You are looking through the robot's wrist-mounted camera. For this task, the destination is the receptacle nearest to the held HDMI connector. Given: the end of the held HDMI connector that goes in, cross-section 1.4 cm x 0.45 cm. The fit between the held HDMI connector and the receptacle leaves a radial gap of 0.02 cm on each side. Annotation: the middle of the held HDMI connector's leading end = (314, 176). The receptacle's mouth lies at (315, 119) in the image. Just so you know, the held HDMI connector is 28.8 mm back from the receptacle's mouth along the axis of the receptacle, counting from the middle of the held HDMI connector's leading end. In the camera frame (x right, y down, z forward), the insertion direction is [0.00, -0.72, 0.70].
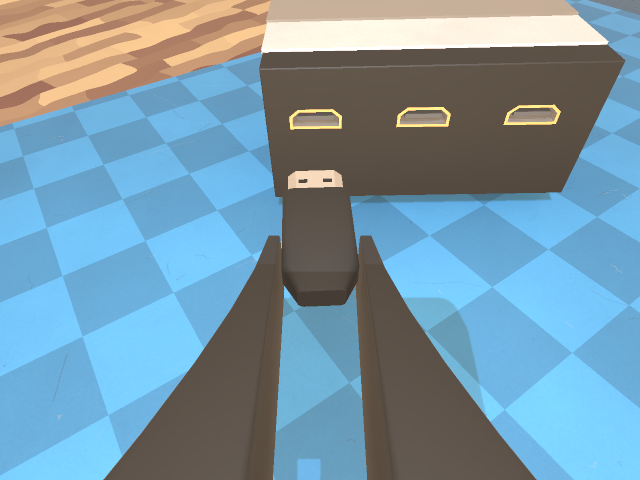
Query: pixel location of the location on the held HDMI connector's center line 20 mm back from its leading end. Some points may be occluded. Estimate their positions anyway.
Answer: (318, 232)
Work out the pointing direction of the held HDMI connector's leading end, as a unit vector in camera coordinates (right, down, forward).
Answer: [-0.05, -0.74, 0.67]
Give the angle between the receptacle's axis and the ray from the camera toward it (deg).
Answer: 30
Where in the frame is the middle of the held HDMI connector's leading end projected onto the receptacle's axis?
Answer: (314, 177)
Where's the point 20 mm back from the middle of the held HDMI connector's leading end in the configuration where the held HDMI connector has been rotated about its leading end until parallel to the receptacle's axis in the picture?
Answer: (313, 230)
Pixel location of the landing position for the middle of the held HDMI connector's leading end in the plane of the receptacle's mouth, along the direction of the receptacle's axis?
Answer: (315, 119)
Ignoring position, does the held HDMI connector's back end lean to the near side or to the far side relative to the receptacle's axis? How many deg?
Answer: 2° to the far side
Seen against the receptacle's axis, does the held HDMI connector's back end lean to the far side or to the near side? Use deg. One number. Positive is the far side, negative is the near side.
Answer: 2
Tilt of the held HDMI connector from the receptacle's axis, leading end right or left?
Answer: Left
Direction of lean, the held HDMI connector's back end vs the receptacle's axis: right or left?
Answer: Right
